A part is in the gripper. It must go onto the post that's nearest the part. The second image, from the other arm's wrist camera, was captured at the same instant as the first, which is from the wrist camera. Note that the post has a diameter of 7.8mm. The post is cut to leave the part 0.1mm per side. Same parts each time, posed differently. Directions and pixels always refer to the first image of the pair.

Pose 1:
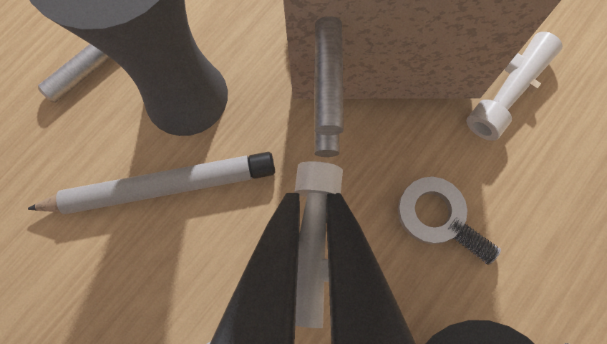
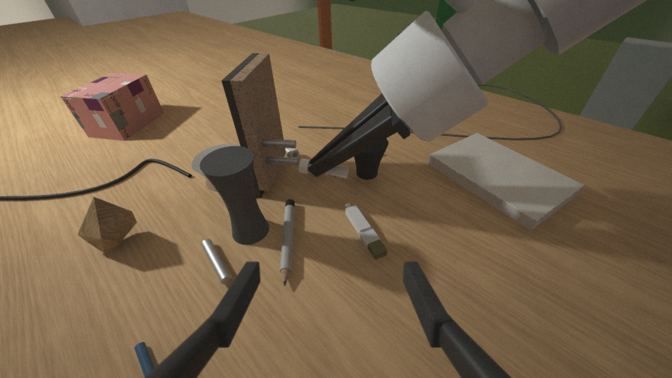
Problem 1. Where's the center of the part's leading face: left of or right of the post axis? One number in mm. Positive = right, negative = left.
-2.1
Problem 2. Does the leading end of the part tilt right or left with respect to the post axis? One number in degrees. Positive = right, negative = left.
+6

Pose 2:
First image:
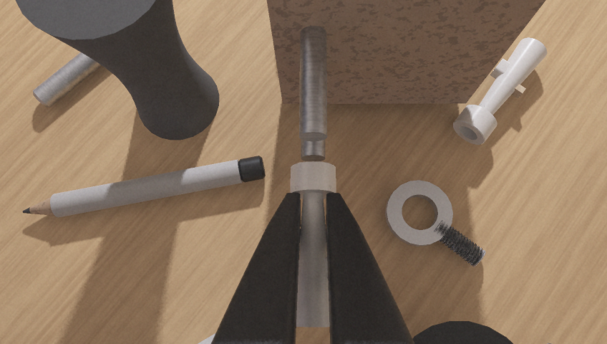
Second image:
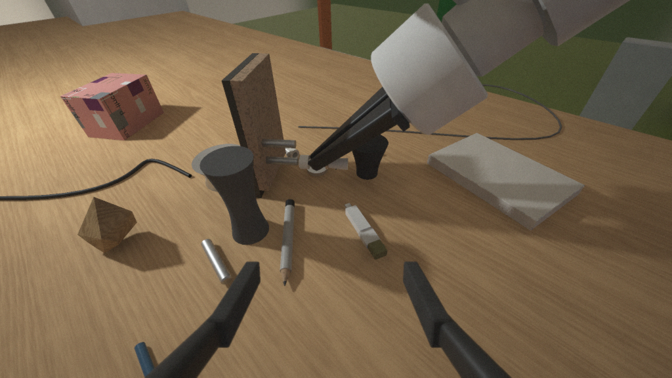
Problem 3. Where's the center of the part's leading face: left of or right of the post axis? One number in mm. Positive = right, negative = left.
0.0
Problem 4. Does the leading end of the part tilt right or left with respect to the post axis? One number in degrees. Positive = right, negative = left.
0

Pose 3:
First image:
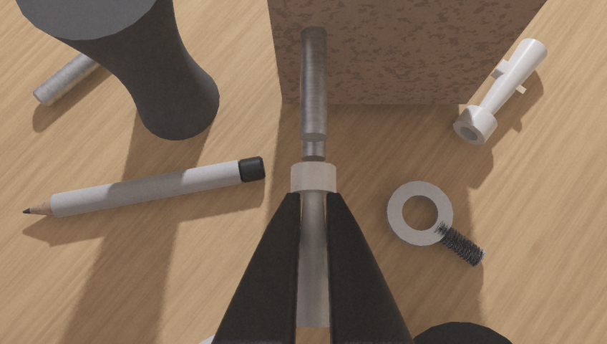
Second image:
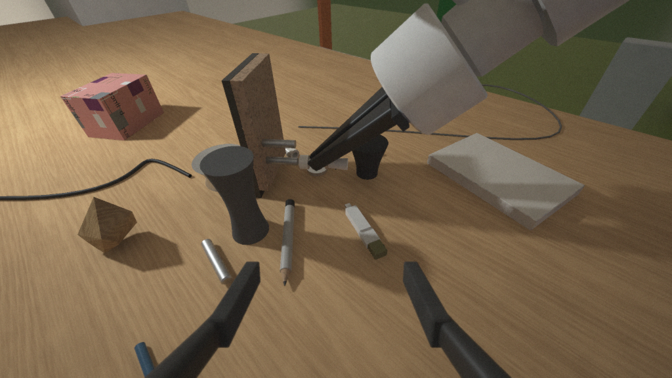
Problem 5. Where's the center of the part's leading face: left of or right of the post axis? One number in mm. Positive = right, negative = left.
0.0
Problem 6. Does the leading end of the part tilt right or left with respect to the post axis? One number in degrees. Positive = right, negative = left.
0
